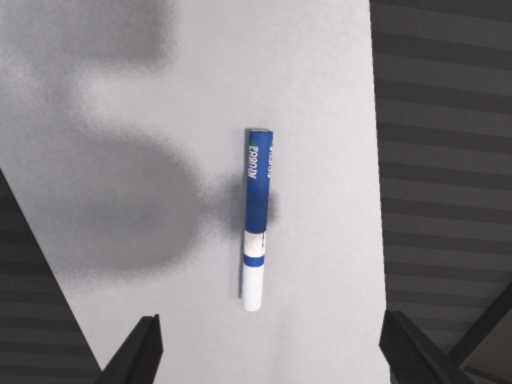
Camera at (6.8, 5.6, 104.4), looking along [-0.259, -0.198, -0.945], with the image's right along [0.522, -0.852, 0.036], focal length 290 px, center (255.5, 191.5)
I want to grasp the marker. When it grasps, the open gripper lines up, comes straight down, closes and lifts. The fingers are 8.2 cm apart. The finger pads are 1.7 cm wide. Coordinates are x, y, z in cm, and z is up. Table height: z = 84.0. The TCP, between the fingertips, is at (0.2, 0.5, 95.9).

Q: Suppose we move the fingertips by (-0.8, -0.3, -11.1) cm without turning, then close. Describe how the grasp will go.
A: It's held firmly, and lifts cleanly.

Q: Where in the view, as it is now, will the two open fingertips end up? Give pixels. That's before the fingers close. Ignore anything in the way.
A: (201, 223) and (311, 223)

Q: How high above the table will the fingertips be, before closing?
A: 0.8 cm
